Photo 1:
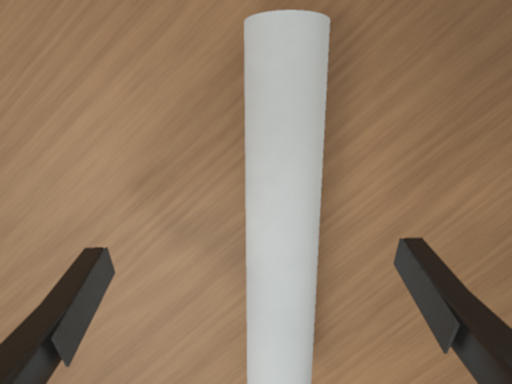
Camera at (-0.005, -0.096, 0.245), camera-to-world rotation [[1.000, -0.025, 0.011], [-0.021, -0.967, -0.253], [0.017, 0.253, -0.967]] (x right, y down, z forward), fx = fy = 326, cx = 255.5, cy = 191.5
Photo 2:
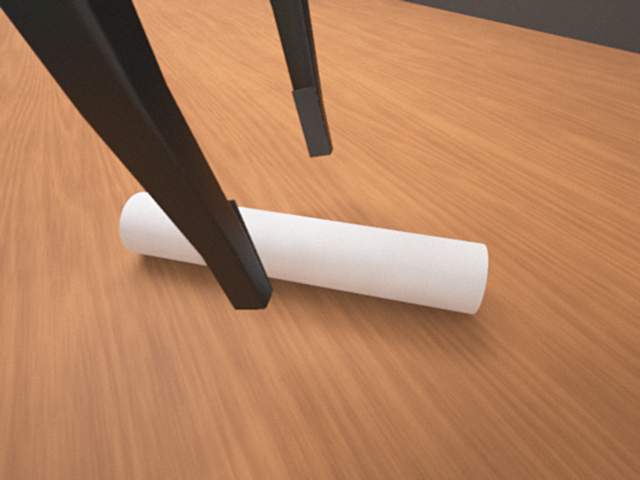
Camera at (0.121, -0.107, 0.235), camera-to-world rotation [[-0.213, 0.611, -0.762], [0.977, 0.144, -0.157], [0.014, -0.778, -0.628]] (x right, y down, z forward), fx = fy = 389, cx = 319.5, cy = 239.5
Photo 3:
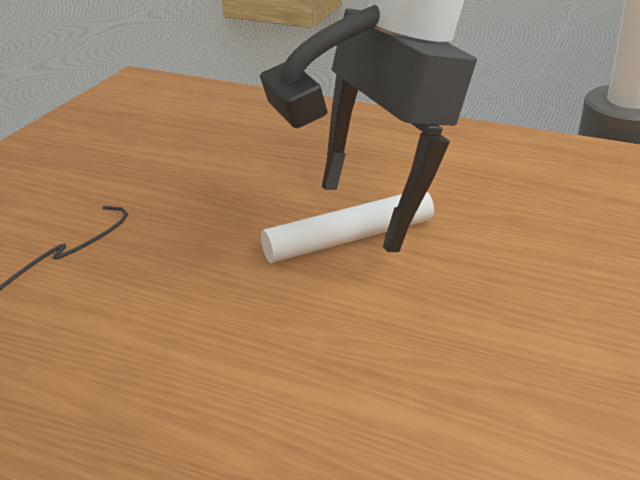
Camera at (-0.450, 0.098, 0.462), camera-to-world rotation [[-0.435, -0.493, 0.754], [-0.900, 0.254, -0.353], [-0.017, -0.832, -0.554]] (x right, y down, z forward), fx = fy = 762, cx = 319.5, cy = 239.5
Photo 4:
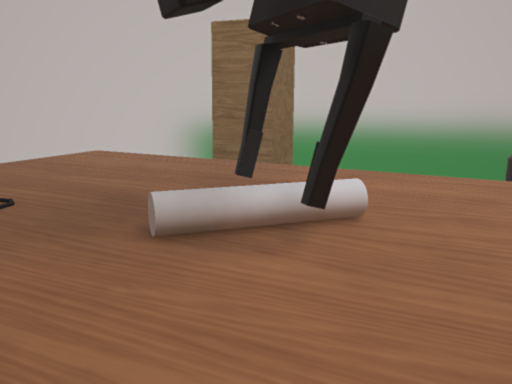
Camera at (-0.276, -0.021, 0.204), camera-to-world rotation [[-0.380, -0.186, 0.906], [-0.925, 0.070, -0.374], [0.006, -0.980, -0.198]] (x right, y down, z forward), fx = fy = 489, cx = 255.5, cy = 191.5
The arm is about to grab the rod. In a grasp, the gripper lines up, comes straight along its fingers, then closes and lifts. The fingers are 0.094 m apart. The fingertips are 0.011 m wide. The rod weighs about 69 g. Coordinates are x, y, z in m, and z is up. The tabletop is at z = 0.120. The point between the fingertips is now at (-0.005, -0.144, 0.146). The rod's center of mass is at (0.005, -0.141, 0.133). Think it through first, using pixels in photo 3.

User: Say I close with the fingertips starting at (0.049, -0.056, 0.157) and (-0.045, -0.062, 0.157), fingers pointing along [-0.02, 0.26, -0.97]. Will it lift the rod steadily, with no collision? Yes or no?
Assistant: Open fingertips: (226, 200) and (282, 258)
Their height above the table: 0.037 m
Way in: clear.
Between the pads: nothing. They close 0.034 m to the side of it.
Answer: No
